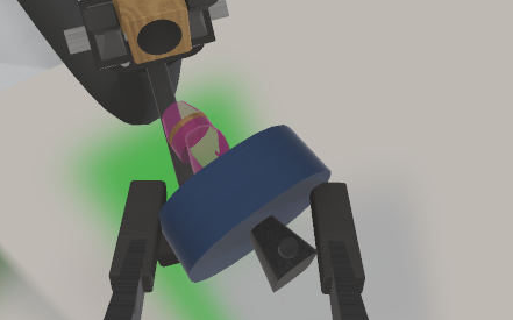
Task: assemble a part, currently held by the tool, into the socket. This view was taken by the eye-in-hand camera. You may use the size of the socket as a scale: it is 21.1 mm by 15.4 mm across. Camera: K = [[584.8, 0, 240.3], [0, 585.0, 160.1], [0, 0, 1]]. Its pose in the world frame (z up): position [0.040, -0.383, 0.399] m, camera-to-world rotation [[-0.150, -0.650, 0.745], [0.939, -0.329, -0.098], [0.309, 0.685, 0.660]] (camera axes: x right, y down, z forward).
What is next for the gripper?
Tilt the part's back end 19° to the left, pivoting on its tip. Shift the part 2 mm to the right. Then guide it straight in.
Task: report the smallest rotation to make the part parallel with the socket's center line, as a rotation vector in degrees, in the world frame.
[9, -4, 17]
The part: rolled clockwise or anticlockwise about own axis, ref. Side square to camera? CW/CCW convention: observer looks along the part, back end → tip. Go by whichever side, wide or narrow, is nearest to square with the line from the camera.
clockwise
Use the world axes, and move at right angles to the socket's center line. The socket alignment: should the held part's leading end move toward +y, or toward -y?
+y
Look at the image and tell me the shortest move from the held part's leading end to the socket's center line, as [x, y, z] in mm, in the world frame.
[0.1, 2.0, 0.3]
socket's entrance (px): [159, 38]
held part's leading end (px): [174, 112]
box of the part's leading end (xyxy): [162, 100, 186, 124]
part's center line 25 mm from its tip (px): [219, 172]
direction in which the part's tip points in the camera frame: [-0.58, -0.76, 0.28]
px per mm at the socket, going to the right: 3.0
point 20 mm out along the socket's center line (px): [174, 89]
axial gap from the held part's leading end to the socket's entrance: 28 mm
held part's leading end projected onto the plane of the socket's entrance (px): [154, 39]
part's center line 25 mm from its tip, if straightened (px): [194, 183]
